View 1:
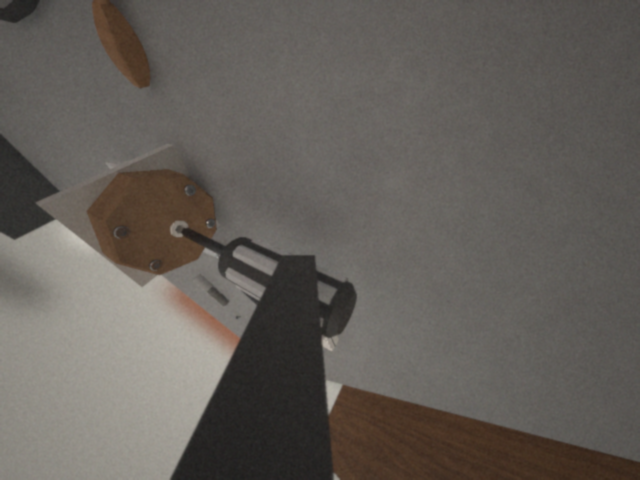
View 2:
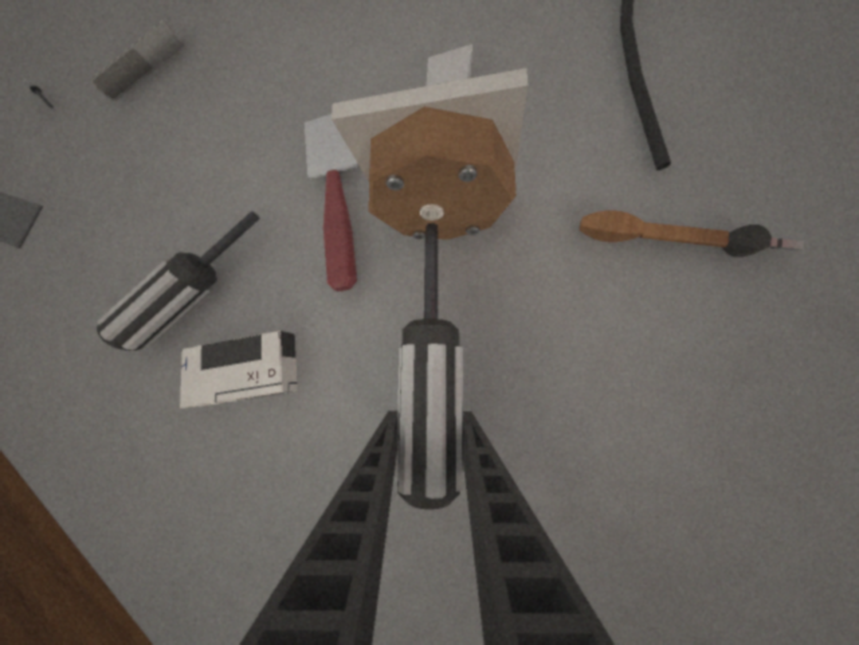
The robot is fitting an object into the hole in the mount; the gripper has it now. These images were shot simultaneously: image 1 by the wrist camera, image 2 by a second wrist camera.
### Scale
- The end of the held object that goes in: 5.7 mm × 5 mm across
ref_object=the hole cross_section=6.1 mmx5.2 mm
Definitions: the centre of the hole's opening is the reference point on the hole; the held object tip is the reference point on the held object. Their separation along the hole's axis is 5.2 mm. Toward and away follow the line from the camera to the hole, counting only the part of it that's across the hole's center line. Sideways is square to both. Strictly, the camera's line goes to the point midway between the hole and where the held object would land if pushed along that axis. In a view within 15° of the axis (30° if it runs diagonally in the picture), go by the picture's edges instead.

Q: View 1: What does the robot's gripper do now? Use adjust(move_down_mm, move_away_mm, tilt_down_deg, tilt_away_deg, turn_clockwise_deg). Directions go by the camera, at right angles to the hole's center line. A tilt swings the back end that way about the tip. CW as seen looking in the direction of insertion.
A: adjust(0.0, 0.0, 0, -1, 0)
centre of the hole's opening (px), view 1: (180, 229)
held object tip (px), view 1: (185, 231)
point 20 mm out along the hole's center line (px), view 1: (200, 239)
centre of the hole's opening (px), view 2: (431, 214)
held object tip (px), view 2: (431, 225)
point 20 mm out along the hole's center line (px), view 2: (431, 258)
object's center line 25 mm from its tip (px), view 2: (431, 281)
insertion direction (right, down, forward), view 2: [0.00, -0.98, 0.19]
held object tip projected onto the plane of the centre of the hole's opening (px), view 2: (431, 214)
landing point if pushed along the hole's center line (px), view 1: (180, 229)
